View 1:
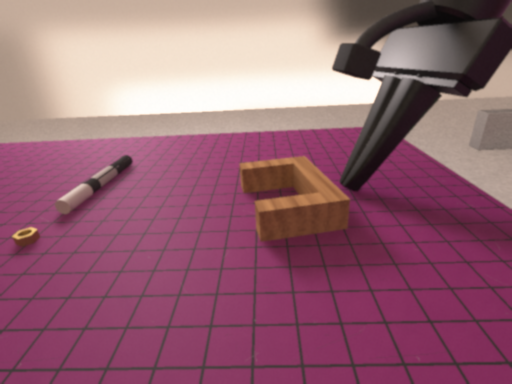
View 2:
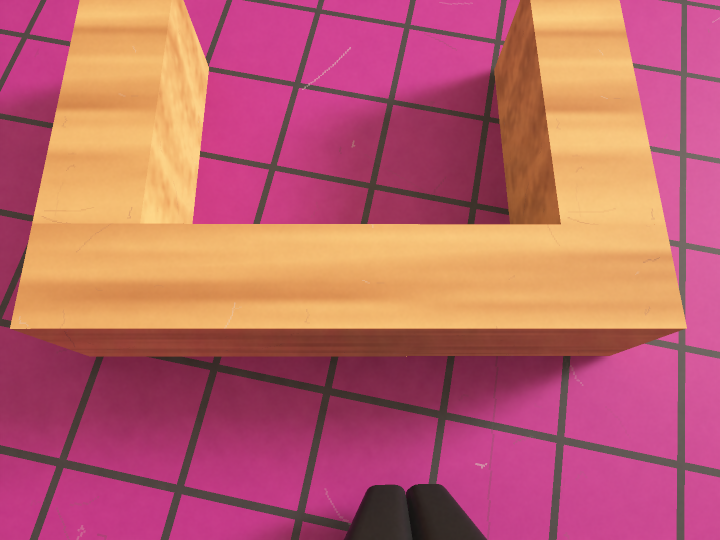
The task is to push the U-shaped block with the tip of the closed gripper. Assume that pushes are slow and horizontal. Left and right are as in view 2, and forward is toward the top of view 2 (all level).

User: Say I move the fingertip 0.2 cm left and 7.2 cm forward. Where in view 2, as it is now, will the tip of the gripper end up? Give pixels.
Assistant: (387, 184)

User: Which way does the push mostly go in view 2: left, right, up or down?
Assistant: up

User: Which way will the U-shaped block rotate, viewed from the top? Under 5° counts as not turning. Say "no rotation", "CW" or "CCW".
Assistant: CCW
